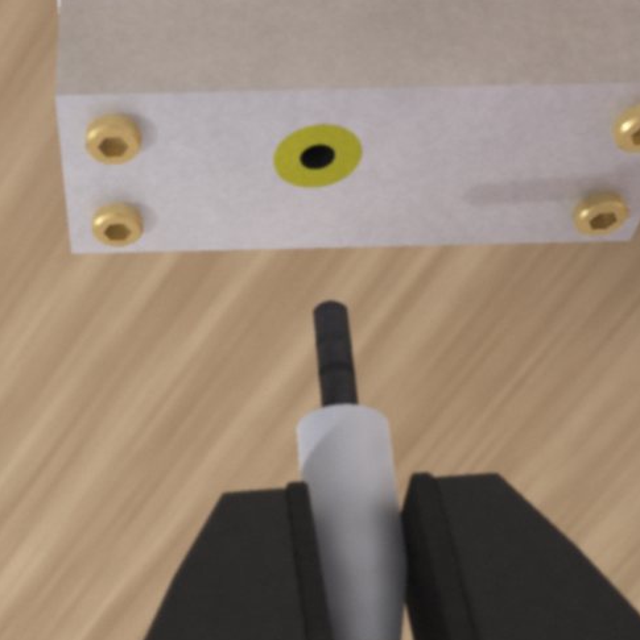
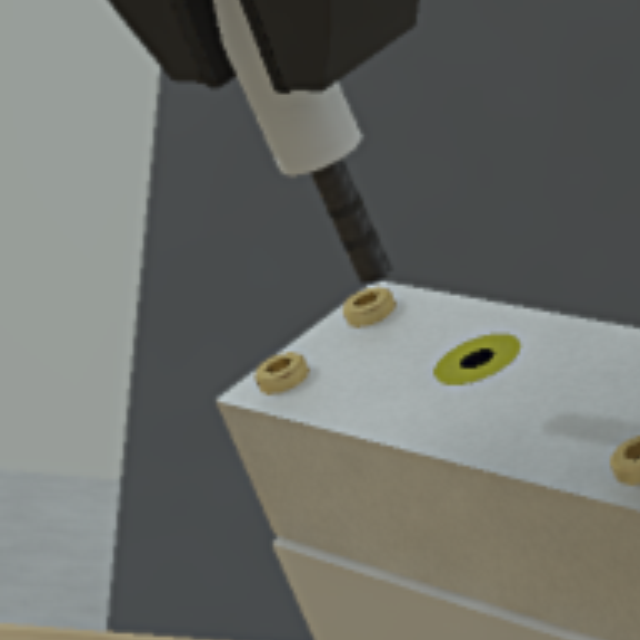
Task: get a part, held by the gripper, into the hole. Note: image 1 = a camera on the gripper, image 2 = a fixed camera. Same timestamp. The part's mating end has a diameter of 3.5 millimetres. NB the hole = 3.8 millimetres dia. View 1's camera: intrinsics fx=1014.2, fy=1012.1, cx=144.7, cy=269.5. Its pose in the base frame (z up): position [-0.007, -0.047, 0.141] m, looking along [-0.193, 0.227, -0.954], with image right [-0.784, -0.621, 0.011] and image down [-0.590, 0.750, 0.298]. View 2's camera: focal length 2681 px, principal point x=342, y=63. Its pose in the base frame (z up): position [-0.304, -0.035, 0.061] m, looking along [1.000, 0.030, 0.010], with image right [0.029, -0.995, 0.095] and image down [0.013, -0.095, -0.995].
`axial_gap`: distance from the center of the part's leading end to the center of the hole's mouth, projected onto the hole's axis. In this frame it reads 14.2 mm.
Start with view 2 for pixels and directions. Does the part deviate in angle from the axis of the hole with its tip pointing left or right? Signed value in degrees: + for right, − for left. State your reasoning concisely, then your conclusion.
Tip at x=377, y=278
20 mm back along its center line: x=296, y=97
If it were straight, that would be at x=303, y=97
The difference has a component of 7.2 px left
At about 10.58 px/mm, that's 7.2 / 10.58 = 0.7 mm
Its tail end leans asin(0.7 / 20) = 2° that way, so its tip points right
=> 2
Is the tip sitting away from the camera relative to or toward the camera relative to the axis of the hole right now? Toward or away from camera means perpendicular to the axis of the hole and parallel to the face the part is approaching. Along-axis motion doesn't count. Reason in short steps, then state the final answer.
View 2: tip at x=377, y=278, hole at x=477, y=359
View 1: tip at x=329, y=307, hole at x=317, y=156
Let g be the gap along the axis, d the offset away from view 2's camera, and s the offset to the right in view 2
s ≈ -6.1 mm
In view 2 it looks 10.8 mm out along the axis: 0.9 g + 0.44 d + 0.01 s = 10.8
In view 1 it looks 15.3 mm out along the axis: 0.71 g - 0.51 d - 0.48 s = 15.3
Solving: g = 14.2 mm, d = -4.4 mm
=> toward
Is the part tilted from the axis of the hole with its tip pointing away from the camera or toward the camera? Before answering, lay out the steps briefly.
If it were straight, the part would be seen about 66° from end-on
It's seen about 69° from end-on
Its tail end leans 69 - 66 = 3° away from the camera, so its tip points toward the camera
=> toward
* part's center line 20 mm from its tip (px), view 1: x=348, y=486
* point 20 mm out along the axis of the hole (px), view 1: x=345, y=309
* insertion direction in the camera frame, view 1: [-0.02, -0.78, 0.63]
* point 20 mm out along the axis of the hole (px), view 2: x=408, y=186
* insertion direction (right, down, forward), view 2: [0.35, 0.88, 0.33]
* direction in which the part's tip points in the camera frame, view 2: [0.39, 0.87, 0.29]
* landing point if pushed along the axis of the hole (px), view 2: x=427, y=400
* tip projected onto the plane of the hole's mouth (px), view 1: x=312, y=205
